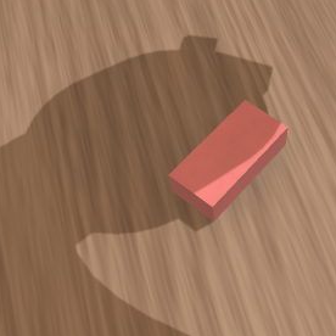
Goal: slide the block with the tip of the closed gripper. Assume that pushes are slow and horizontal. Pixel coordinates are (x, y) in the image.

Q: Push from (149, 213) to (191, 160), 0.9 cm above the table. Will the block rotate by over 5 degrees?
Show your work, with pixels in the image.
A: In the image, it goes mostly up.
The center of mass is at (229, 159).
The push's line passes left of the center of mass.
Pushing up, left of the center of mass, turns it clockwise.
Answer: Yes.
